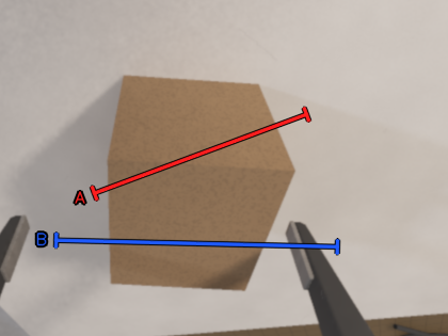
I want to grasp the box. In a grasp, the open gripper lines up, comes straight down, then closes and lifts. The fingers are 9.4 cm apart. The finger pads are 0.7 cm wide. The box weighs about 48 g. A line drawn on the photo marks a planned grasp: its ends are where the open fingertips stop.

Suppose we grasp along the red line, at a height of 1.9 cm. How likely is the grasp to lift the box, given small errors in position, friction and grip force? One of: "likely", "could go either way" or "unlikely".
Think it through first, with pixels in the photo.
Open fingertips: [94, 193] and [306, 114]
Way in: clear.
The fingers overlap it by 3.2 cm from their tips.
Width at the pads: 6.8 cm
Once gripped, the pads press on it about 30° from head-on.
Weight: about 48 g
Center of mass: [184, 183], 0.7 cm horizontally from the middle of where it's gripped
The pads can hold that.
Answer: likely
